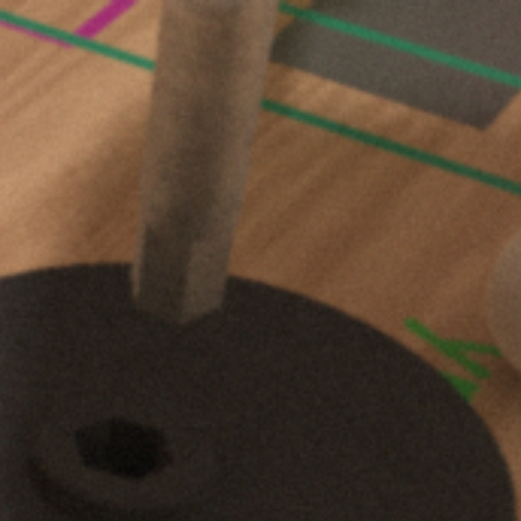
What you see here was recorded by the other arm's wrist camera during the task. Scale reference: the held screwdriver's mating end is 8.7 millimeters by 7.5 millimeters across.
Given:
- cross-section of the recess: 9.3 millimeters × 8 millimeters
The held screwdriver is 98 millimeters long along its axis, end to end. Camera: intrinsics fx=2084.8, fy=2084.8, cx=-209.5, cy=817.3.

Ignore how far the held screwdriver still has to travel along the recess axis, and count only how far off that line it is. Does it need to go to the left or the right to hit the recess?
left

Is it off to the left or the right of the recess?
right

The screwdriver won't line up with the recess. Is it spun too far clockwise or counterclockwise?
It's spun 7.6° too far clockwise.

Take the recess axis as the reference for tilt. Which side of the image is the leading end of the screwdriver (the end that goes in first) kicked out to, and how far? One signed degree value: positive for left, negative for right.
-2.3°

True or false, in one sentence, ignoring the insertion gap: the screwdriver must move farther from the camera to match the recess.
False, it must not move farther from the camera.

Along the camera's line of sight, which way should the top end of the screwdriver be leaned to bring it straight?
Away from the camera
